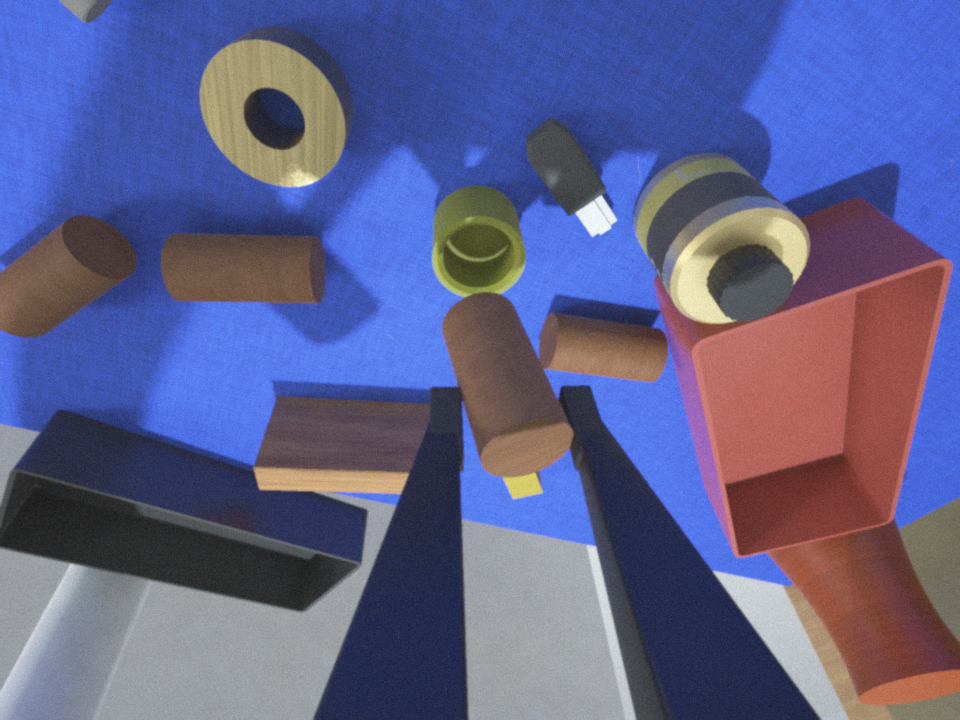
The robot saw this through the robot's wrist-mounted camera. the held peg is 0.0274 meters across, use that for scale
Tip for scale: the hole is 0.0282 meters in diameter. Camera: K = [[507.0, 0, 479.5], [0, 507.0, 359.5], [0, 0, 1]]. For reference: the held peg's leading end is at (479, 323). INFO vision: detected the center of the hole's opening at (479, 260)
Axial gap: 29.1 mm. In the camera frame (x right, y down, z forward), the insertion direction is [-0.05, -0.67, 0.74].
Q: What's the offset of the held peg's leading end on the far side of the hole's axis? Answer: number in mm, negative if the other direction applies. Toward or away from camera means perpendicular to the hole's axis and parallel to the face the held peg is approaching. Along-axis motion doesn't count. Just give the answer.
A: 8
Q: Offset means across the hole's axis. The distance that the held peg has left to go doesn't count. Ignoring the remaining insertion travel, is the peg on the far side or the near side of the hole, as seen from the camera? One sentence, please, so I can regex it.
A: It is on the far side.
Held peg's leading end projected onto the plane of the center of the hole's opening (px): (475, 277)
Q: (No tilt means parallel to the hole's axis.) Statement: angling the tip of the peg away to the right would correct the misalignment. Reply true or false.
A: true
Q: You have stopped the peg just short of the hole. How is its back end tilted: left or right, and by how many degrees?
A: Right, 11°
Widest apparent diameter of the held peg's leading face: 77 px
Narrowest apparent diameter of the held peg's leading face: 56 px
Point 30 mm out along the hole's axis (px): (483, 306)
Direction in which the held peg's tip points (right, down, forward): [-0.25, -0.69, 0.68]
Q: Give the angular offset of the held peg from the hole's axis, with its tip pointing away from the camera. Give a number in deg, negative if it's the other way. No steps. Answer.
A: -4
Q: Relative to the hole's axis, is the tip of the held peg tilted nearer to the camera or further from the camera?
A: Nearer
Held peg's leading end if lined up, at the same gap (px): (483, 304)
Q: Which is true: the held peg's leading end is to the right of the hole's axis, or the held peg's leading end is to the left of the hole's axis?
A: Left
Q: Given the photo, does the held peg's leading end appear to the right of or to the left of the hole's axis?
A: Left
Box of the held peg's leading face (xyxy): [441, 292, 516, 351]
